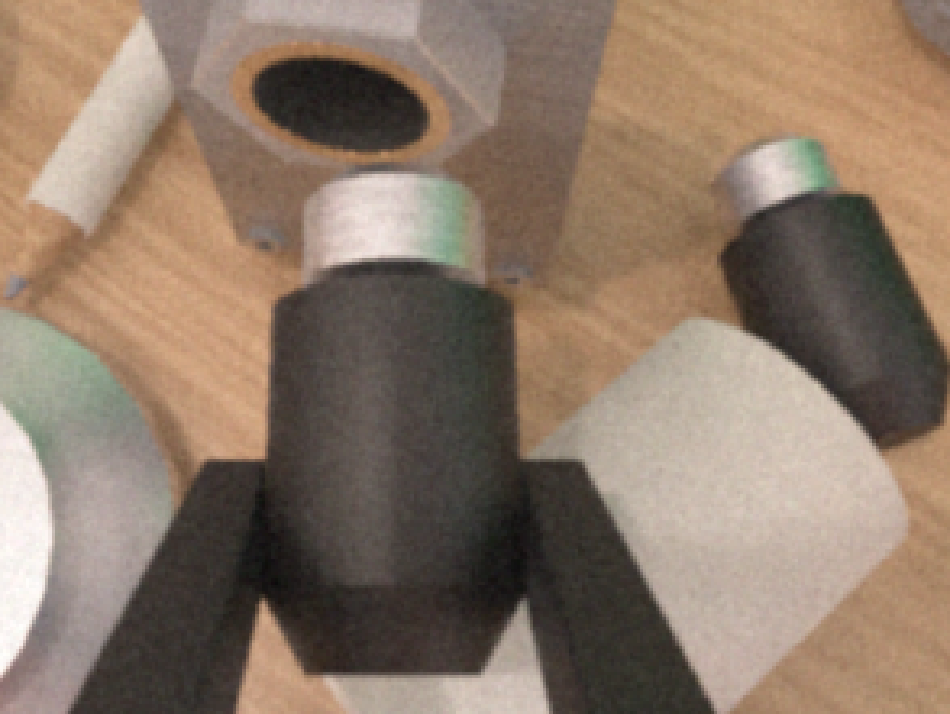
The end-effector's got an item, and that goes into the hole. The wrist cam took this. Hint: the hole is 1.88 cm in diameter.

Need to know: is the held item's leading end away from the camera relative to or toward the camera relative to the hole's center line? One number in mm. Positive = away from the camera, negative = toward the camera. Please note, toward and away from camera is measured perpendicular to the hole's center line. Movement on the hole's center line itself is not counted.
+3.0

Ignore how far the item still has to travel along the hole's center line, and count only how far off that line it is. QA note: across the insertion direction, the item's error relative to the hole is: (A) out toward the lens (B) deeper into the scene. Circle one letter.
B

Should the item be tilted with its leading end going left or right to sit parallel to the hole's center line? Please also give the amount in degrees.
right, 10°

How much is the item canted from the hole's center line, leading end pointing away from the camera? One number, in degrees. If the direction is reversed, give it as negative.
-1
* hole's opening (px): x=340, y=107
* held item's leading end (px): x=393, y=188
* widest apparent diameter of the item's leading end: 123 px
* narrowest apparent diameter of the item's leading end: 52 px
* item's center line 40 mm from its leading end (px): x=393, y=586
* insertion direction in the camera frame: [0.17, -0.92, 0.36]
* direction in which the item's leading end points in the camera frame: [0.00, -0.94, 0.34]
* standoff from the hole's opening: 6.3 mm
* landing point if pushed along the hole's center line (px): x=403, y=135
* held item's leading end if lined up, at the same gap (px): x=328, y=161
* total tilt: 10°
